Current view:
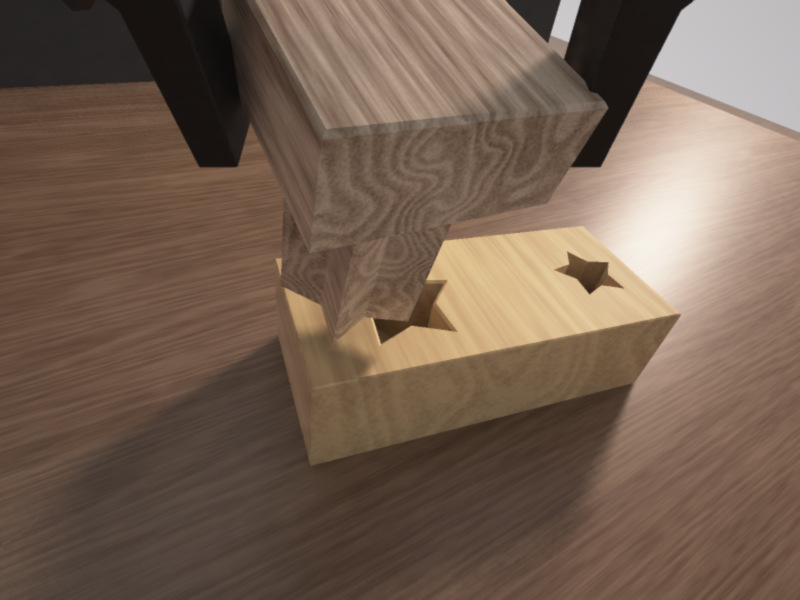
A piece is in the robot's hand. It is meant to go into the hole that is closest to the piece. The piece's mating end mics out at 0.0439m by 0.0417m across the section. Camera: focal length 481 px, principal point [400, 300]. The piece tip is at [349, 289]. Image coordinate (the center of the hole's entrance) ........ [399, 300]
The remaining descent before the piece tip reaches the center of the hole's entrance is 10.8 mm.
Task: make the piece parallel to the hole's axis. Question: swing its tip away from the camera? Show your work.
If it were straight, the piece would be seen about 50° from end-on
It's seen about 36° from end-on
Its back end leans 50 - 36 = 14° towards the camera, so its tip points away from the camera
Final answer: no

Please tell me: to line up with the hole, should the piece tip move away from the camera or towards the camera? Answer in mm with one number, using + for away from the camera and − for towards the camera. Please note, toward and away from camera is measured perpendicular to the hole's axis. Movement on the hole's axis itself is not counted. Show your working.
Tip at [349, 289], hole at [399, 300]
Gap along the axis ≈ 10.8 mm
Pushed straight in, it lands at [347, 312]
Its miss has a component of 17.8 px towards the camera
Scale that way ≈ 1.81 px/mm
Offset = 17.8 / 1.81 = 9.8 mm
Final answer: 9.8

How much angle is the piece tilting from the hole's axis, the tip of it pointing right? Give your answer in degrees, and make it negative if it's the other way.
-6

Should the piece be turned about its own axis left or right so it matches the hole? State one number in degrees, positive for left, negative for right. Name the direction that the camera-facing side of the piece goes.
8

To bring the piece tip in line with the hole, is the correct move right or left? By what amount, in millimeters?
18.3 mm right

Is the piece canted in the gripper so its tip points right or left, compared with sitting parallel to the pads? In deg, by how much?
13 degrees left
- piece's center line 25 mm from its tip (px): [360, 241]
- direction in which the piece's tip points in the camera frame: [-0.22, 0.56, 0.80]
